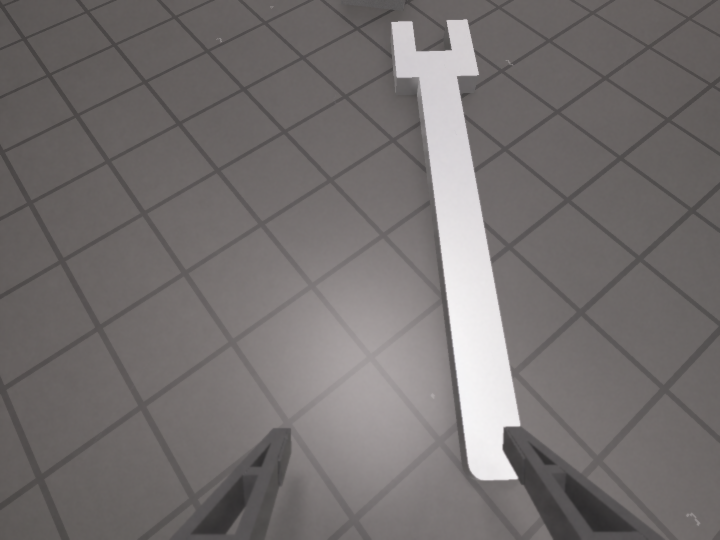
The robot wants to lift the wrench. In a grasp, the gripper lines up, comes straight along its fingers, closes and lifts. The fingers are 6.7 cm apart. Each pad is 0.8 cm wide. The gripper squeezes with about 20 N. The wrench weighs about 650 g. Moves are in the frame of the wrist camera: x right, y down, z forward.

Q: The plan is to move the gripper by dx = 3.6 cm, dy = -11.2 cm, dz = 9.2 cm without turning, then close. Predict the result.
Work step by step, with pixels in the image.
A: Open fingertips: [385, 161] and [511, 160]
Their height above the table: 0.9 cm
Way in: clear.
The fingers overlap it by 0.8 cm from their tips.
Width at the pads: 2.1 cm
Once gripped, the pads press on it head-on.
Weight: about 650 g
Center of mass: [450, 178]
The pads can hold that.
Answer: It's held firmly, and lifts cleanly.
